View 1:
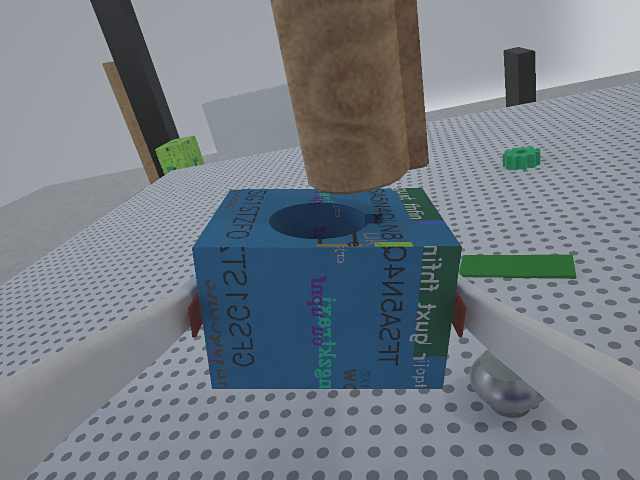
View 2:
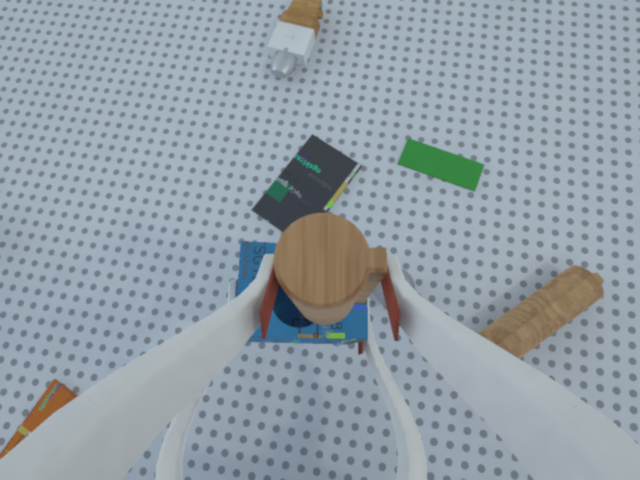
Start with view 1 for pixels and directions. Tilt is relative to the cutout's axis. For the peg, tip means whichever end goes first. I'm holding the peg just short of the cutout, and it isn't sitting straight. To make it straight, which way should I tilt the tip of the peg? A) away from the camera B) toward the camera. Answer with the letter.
B
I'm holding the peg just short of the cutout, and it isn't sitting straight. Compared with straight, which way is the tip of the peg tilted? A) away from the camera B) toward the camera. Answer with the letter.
A
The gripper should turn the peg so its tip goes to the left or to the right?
So the tip goes to the left.
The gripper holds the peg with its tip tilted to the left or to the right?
The tip is tilted to the right.
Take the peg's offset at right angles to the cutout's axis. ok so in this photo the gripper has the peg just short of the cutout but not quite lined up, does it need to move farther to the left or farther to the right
farther to the left
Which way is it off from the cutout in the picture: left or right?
Right
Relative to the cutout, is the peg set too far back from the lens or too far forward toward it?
Too far back from the lens, 0.8 mm.
